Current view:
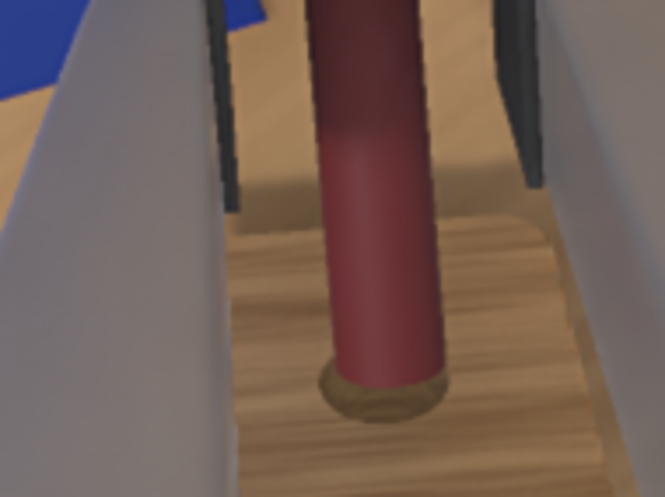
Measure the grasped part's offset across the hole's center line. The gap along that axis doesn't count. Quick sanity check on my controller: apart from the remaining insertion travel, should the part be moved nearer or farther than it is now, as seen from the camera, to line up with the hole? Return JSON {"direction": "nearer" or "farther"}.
{"direction": "farther"}
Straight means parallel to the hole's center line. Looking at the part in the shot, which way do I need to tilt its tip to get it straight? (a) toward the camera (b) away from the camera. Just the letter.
b
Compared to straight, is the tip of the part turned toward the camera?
Yes
